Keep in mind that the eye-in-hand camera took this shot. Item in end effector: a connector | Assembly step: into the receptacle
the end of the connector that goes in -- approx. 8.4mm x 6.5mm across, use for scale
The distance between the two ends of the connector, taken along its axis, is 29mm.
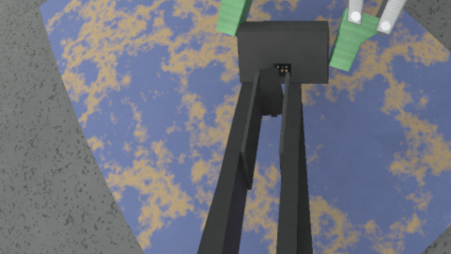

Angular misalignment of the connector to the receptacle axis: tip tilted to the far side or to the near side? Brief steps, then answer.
Tip at [268, 74]
20 mm back along its center line: [272, 96]
If it were straight, that would be at [263, 92]
The difference has a component of 1.9 px to the far side
At about 2.22 px/mm, that's 1.9 / 2.22 = 0.9 mm
Its tail end leans asin(0.9 / 20) = 3° that way, so its tip points to the near side
Answer: near side
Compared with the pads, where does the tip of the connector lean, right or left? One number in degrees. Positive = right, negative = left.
-10
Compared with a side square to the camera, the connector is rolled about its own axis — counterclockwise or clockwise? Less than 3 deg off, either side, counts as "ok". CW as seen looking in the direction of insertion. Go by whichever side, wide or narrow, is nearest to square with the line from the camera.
clockwise
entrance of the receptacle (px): [282, 70]
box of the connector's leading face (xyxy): [258, 67, 277, 81]
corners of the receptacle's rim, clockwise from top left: [273, 63], [291, 63], [291, 76], [273, 76]
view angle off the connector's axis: 27 deg
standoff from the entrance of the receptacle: 11.0 mm
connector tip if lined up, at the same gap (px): [280, 78]
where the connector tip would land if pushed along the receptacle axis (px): [270, 66]
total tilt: 12 deg
